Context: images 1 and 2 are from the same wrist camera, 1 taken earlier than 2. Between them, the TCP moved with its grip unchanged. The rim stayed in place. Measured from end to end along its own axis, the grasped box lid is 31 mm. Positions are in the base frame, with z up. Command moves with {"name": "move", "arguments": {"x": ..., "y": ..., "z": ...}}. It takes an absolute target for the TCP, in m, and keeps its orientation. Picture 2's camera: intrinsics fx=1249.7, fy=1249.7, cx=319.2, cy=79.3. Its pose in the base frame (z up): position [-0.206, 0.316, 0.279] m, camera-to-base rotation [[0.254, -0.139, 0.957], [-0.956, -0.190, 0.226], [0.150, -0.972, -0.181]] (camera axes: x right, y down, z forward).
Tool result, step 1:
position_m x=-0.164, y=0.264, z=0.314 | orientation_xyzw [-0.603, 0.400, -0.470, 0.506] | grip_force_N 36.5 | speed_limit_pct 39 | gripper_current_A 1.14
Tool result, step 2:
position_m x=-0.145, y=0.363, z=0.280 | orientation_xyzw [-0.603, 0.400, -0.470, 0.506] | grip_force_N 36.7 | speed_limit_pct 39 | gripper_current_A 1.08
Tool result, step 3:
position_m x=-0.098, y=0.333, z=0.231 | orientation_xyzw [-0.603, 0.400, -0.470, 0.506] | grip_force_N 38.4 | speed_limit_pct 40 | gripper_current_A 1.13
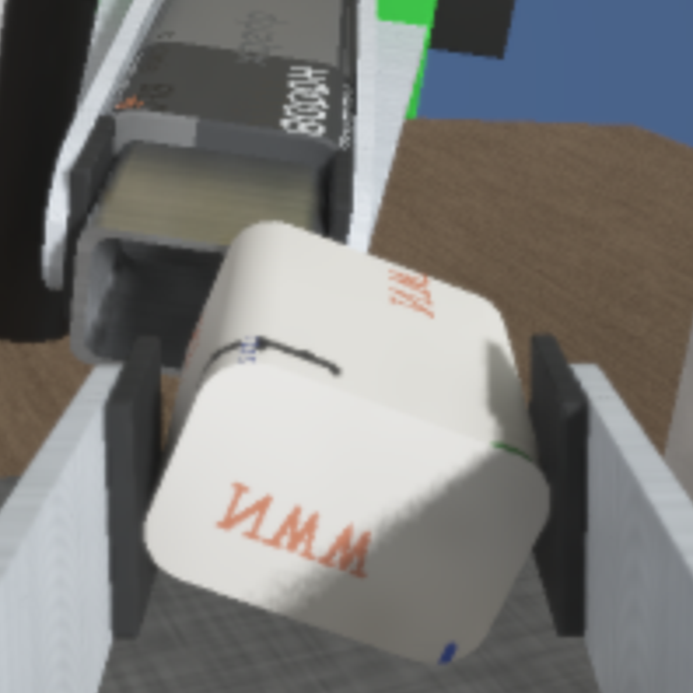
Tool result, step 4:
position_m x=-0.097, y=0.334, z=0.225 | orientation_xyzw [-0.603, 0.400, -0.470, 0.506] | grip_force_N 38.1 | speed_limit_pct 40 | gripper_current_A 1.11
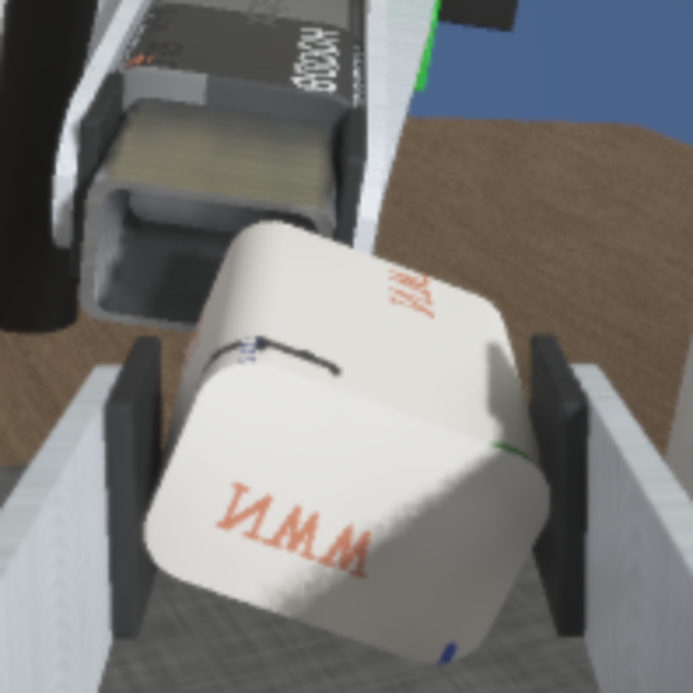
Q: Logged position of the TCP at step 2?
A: x=-0.145, y=0.363, z=0.280
